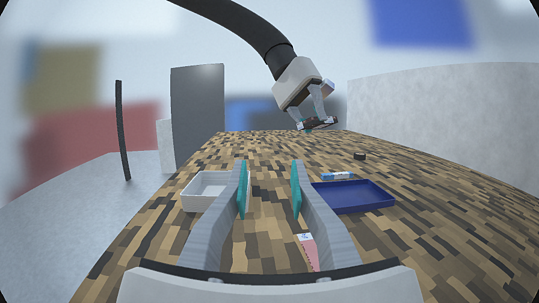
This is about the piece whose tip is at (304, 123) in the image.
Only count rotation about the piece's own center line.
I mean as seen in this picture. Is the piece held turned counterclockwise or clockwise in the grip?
Clockwise
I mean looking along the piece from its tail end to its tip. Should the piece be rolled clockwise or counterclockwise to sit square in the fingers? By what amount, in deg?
12° clockwise
